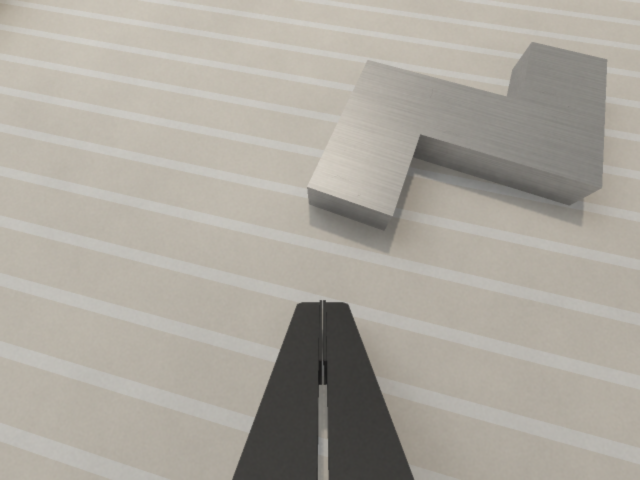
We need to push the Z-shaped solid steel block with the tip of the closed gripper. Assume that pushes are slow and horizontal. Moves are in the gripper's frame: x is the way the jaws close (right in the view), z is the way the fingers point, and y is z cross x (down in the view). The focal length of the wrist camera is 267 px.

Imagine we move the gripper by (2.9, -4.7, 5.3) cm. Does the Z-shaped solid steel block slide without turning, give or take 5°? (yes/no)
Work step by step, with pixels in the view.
The push goes from (322, 311) to (399, 116).
In the view, it goes mostly up.
The center of mass is at (463, 129).
The push's line passes left of the center of mass.
Pushing up, left of the center of mass, turns it clockwise.
Answer: no

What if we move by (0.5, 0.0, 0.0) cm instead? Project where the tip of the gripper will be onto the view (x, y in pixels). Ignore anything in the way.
(338, 311)

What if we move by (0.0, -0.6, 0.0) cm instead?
(322, 294)

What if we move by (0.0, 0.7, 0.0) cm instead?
(322, 328)
